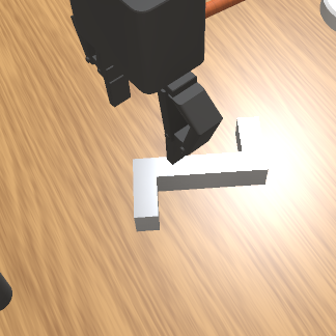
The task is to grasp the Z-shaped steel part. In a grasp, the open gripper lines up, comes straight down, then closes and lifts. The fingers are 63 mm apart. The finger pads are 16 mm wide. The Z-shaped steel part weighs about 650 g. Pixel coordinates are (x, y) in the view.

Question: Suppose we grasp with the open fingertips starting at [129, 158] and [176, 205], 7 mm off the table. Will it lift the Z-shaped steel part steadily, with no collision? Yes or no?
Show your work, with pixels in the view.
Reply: Way in: clear.
The fingers overlap it by 16 mm from their tips.
Width at the pads: 36 mm
Once gripped, the pads press on it about 20° from head-on.
Weight: about 650 g
Center of mass: [199, 171], 42 mm horizontally from the middle of where it's gripped
The pads can hold that.
Answer: Yes
